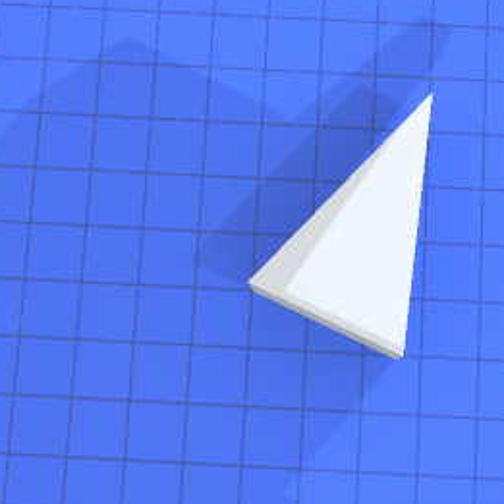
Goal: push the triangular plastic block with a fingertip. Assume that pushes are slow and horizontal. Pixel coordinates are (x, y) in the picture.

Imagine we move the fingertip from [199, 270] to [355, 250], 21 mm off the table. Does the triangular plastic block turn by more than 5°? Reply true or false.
true
